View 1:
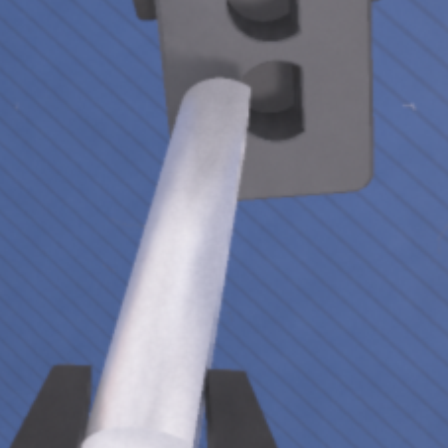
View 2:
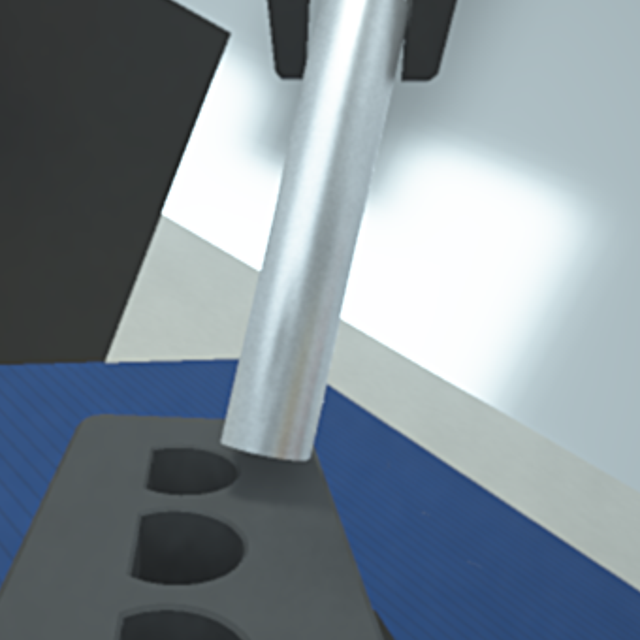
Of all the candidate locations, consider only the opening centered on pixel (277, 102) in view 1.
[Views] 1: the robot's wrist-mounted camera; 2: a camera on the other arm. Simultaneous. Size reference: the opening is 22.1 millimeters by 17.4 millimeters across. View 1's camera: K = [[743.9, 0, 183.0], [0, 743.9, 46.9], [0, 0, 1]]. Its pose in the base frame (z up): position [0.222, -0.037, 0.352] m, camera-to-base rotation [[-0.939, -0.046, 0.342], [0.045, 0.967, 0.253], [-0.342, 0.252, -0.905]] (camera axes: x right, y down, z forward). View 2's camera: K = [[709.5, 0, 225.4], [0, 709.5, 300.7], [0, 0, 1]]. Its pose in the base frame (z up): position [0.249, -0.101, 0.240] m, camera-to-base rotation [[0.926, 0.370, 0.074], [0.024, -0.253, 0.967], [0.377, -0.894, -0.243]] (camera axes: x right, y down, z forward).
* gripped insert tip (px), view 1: [223, 114]
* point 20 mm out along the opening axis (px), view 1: [286, 134]
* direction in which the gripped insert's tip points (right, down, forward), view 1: [0.17, -0.52, 0.84]
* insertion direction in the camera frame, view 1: [0.01, -0.30, 0.95]
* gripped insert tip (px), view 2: [255, 443]
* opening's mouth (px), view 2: [182, 467]
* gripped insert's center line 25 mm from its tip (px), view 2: [283, 319]
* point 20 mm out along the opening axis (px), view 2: [186, 370]
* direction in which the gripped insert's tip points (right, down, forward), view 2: [-0.22, 0.97, -0.03]
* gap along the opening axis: 5.8 mm
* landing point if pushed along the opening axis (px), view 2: [253, 471]
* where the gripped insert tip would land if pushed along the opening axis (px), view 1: [222, 105]

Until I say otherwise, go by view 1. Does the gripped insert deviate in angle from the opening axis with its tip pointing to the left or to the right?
right

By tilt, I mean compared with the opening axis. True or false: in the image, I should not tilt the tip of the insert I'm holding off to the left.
False

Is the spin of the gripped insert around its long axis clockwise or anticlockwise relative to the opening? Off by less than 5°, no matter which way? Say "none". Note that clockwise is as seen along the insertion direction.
clockwise

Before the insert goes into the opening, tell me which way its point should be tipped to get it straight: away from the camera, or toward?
Away
